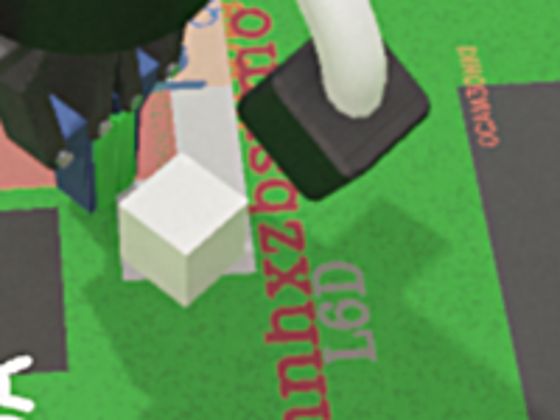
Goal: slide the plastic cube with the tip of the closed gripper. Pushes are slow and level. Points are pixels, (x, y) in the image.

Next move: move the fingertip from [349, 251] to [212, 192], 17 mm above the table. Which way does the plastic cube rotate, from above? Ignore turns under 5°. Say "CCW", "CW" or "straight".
CCW
